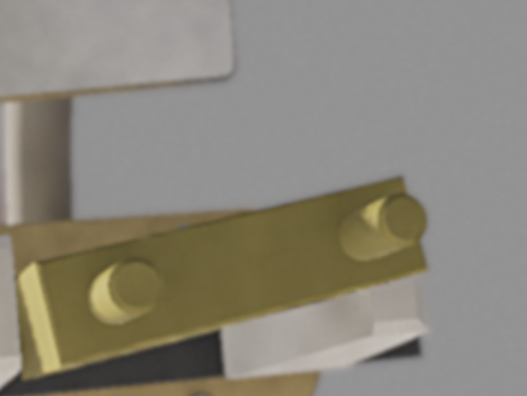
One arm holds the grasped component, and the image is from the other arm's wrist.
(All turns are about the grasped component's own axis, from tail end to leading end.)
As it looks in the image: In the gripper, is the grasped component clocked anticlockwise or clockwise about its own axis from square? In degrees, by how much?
9.2 degrees anticlockwise
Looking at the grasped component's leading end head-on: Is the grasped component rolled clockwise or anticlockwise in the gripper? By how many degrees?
9.2 degrees anticlockwise
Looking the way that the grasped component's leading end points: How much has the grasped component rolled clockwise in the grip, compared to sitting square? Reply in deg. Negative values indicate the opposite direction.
9.2
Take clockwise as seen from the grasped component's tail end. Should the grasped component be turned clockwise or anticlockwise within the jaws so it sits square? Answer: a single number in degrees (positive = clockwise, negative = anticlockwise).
-9.2
